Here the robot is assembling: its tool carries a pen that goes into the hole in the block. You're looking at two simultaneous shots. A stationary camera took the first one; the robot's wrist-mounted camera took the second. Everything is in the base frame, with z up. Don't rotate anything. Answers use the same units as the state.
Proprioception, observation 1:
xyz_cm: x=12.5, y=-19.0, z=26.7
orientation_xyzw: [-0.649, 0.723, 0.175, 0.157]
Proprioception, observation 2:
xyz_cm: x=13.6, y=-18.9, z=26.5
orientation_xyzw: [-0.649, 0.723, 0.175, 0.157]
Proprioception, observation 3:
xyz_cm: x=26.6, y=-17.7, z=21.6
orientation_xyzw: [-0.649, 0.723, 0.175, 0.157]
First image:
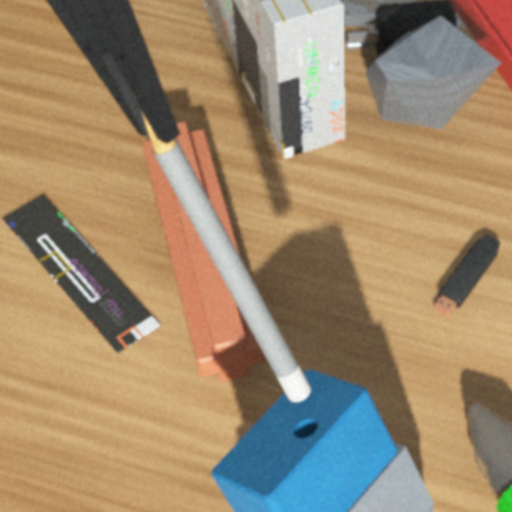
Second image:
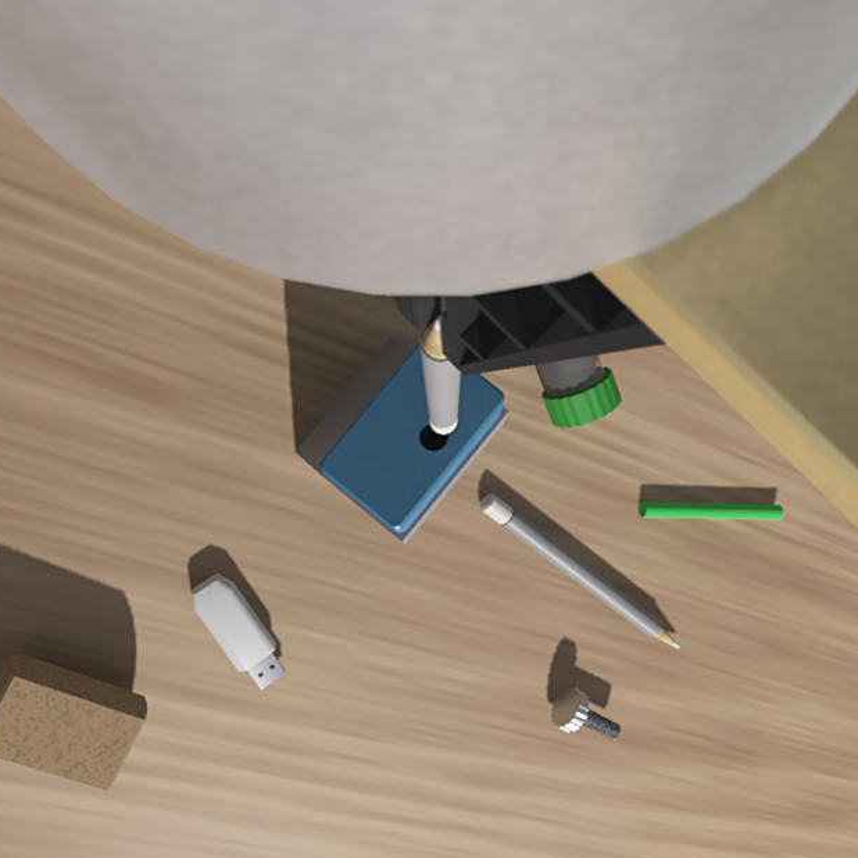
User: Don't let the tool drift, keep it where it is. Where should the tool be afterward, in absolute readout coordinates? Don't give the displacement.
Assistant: x=26.6, y=-17.7, z=21.6
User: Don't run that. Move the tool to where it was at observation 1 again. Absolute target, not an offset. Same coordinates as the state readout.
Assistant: x=12.5, y=-19.0, z=26.7
